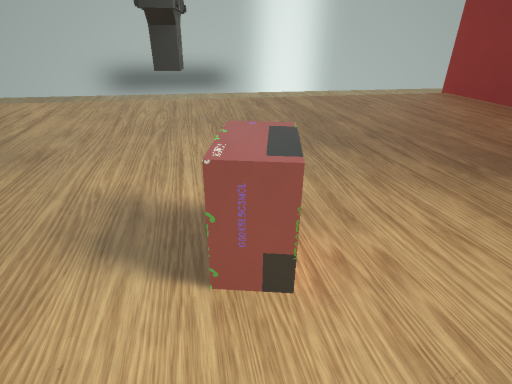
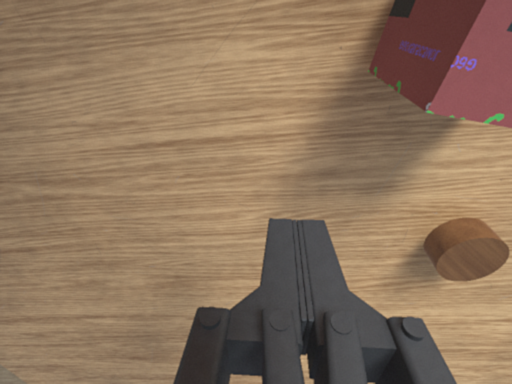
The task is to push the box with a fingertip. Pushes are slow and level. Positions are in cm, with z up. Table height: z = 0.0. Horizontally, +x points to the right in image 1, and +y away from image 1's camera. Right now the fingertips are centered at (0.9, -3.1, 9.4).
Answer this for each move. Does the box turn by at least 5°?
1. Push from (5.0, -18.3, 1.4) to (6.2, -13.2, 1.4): No.
